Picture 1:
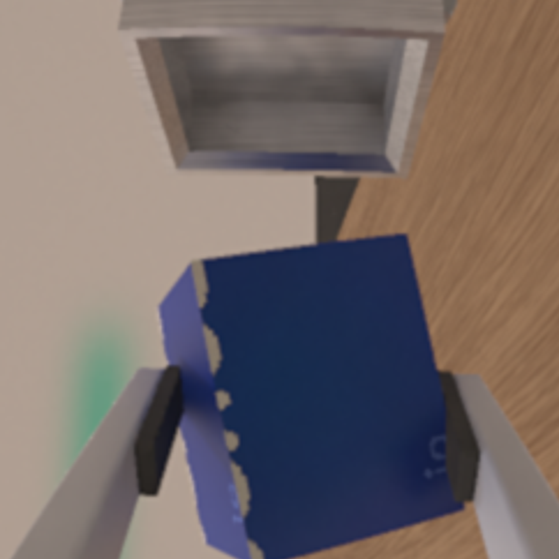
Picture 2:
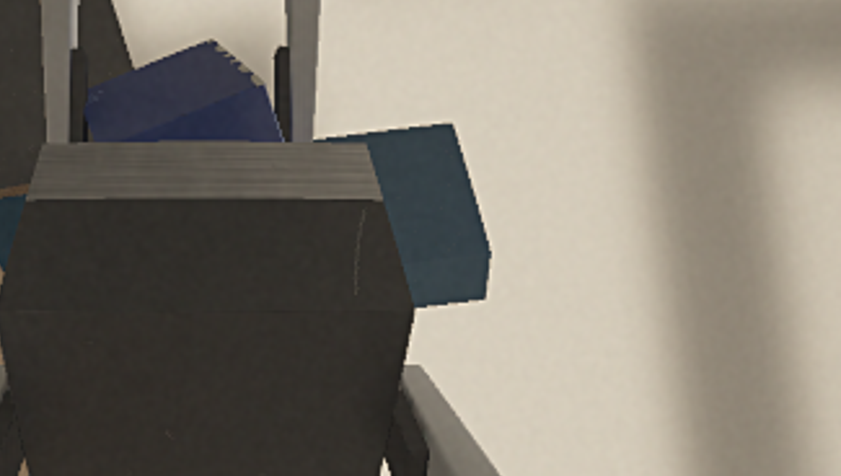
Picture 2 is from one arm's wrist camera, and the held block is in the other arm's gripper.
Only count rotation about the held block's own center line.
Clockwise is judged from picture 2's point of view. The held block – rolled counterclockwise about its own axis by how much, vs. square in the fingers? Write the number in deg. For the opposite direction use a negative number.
+19

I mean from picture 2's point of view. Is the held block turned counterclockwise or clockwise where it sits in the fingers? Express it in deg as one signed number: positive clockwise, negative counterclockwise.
-19

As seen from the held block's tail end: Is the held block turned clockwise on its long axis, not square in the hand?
yes

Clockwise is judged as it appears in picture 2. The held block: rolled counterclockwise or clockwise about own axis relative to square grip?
counterclockwise
